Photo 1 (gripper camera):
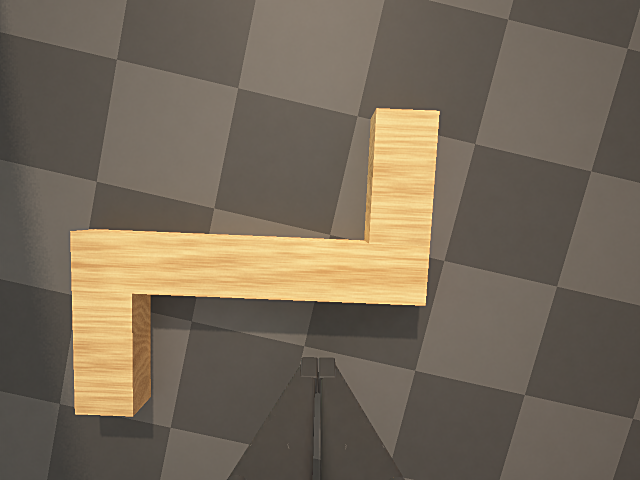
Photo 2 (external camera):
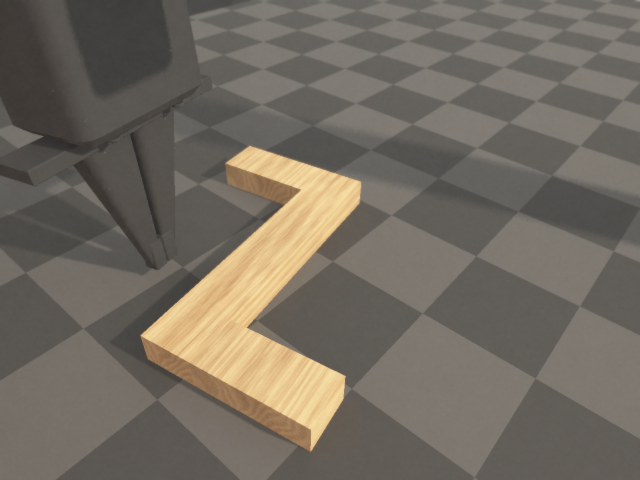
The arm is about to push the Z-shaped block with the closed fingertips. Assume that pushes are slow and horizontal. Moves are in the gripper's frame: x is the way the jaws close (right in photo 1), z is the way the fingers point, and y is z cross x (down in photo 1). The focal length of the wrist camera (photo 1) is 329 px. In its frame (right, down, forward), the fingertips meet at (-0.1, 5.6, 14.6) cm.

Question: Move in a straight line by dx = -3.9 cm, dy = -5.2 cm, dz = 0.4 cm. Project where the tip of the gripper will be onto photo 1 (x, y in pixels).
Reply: (229, 246)

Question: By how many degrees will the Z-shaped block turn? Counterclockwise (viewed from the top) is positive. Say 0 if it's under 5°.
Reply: 0
